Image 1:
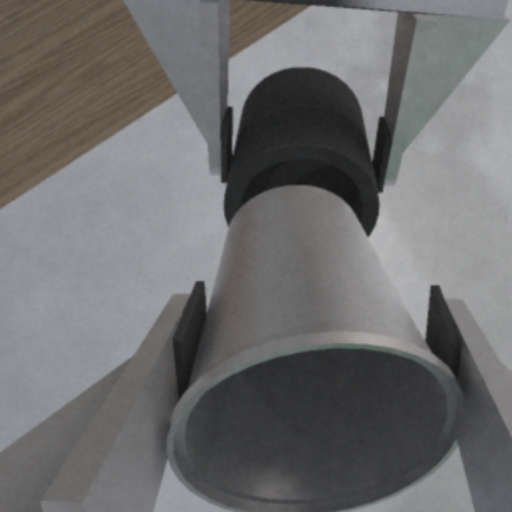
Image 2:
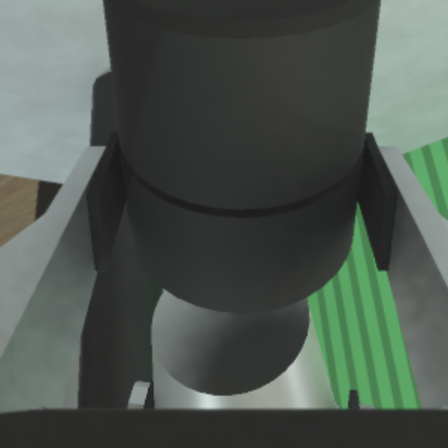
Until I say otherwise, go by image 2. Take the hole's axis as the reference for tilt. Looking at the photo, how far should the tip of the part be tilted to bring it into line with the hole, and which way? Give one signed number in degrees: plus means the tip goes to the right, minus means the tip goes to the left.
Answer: 6°

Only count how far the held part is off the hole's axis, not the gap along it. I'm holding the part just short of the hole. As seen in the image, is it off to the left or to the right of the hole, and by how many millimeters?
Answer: To the left, 2 mm

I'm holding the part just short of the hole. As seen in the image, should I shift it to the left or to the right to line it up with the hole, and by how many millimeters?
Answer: To the right, 2 mm

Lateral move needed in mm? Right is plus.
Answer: 2 mm

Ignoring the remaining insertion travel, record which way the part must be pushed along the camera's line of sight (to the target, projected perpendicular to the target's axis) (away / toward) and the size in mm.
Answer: Away, 7 mm

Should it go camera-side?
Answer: No.
